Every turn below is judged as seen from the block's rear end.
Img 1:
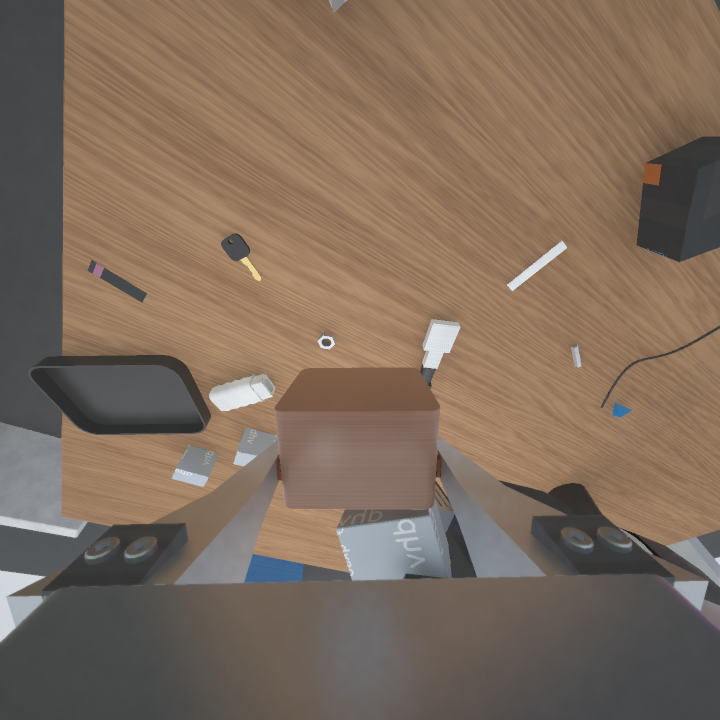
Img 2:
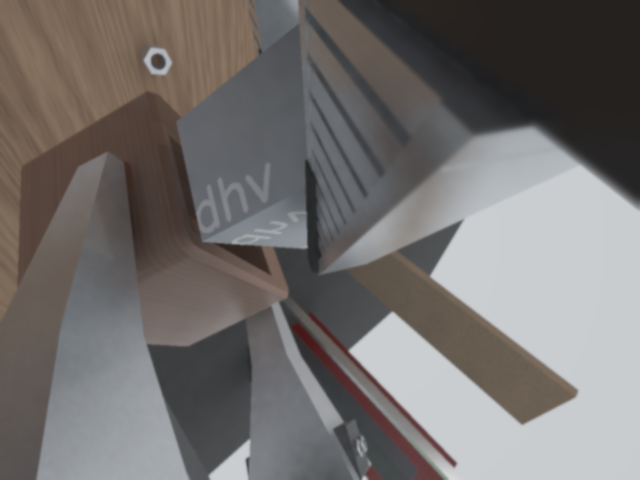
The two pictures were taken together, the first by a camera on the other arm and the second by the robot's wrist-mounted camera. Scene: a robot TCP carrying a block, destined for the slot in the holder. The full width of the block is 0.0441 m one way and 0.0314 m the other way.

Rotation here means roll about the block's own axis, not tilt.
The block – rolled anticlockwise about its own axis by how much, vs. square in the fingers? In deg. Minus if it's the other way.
22

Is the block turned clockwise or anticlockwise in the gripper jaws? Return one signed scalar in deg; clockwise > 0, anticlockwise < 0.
-22
